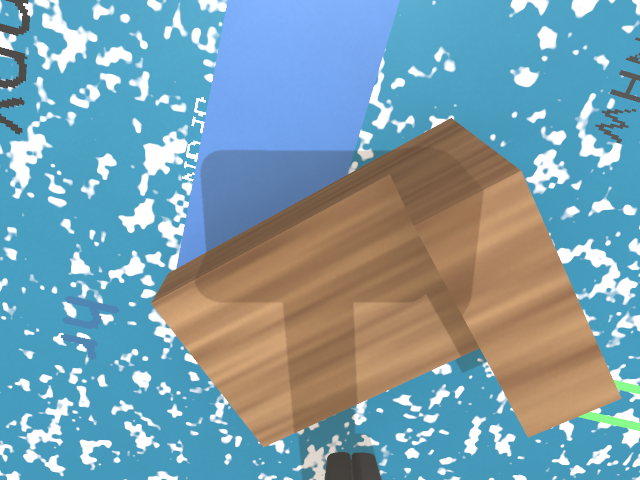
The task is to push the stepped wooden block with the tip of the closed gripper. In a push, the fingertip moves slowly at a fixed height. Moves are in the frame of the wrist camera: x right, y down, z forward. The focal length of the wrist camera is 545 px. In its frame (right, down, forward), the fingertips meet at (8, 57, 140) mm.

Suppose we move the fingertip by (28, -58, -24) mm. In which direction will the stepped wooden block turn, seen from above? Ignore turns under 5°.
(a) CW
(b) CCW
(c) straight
b
